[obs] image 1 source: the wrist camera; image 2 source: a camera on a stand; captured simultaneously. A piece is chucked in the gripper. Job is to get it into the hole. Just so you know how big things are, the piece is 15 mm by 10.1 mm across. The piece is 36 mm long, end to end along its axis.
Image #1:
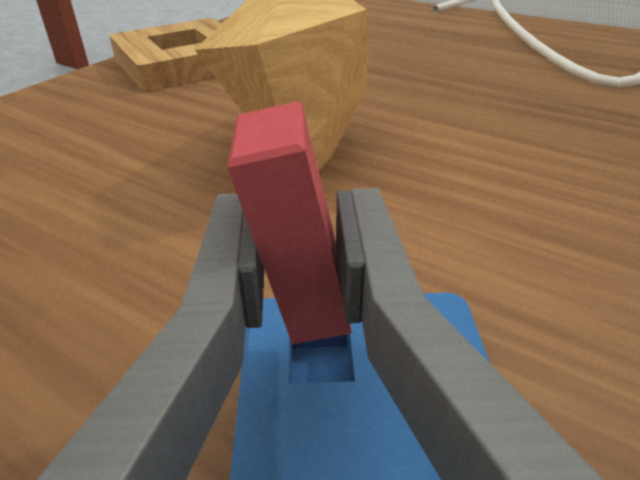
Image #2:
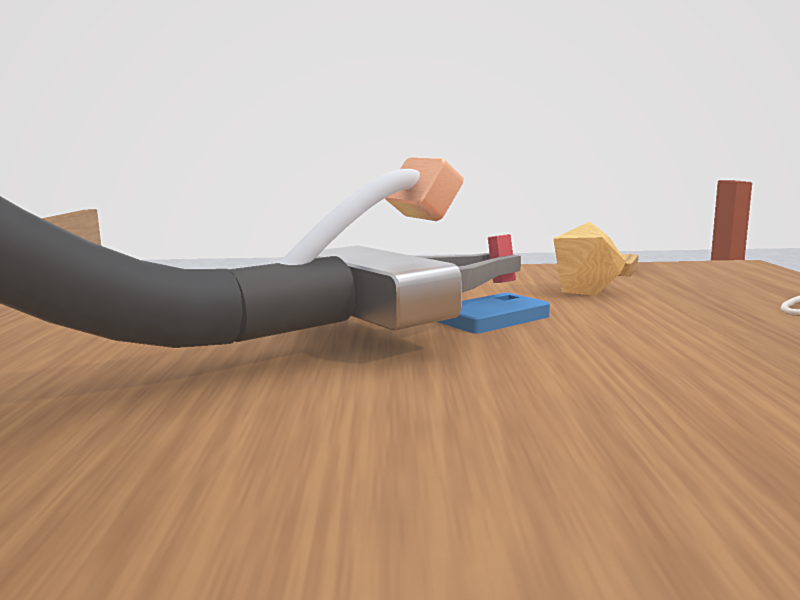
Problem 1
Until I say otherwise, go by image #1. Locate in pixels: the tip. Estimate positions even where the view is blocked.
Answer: (320, 309)
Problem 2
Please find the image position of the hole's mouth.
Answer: (320, 346)
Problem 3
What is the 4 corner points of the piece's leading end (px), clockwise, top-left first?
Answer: (296, 288), (340, 279), (347, 333), (297, 342)
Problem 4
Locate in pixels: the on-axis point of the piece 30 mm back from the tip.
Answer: (276, 163)
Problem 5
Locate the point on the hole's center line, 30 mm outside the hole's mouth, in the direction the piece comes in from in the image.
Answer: (318, 221)
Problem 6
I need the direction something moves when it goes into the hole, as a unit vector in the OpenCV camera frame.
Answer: [0.02, 0.79, 0.61]
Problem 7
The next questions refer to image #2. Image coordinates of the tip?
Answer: (504, 281)
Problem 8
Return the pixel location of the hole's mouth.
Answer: (506, 297)
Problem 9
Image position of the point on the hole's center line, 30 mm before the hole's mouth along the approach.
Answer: (507, 259)
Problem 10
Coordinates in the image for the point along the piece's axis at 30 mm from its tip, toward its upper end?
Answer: (499, 242)
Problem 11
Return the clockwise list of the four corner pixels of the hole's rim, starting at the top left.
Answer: (493, 297), (509, 294), (520, 297), (504, 300)
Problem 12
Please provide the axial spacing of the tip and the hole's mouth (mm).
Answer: 12.8 mm
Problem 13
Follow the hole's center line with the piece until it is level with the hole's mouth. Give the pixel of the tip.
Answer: (504, 298)
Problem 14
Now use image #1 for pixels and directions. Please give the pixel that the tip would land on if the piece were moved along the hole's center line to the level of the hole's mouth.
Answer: (320, 356)
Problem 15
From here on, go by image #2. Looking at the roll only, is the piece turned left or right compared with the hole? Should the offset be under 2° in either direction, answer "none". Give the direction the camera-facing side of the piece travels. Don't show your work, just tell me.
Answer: none
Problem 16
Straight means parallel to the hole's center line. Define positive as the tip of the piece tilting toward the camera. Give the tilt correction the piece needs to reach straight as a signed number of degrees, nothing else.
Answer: -8
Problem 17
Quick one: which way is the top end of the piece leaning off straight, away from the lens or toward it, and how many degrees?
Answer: Away from the lens, 8°
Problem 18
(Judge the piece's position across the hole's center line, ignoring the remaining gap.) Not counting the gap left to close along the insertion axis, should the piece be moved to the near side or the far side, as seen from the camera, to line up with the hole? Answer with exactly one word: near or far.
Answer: far
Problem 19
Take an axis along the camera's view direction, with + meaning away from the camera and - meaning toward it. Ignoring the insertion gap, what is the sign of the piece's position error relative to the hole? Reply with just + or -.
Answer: -
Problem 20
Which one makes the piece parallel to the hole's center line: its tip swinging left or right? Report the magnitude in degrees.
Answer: left, 8°
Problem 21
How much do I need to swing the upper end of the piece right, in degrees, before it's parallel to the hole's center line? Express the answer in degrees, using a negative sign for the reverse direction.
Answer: 8
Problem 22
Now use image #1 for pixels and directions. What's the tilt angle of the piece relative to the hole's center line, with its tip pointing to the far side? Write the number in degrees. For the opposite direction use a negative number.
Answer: 0
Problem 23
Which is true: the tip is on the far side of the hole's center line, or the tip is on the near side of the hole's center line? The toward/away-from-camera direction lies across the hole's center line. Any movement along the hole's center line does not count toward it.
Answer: near side
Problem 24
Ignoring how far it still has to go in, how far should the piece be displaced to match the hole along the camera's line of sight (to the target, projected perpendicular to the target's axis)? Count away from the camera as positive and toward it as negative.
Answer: +2.6 mm
